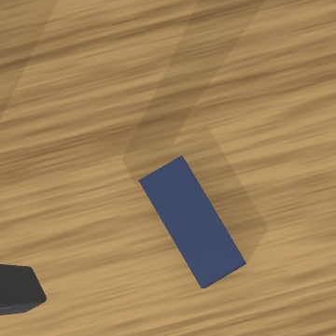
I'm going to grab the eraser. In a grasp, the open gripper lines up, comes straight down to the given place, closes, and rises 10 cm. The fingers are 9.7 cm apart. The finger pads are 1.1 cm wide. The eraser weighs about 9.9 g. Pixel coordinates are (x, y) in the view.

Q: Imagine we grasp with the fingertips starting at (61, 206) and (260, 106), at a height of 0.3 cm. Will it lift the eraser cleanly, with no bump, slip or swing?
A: No
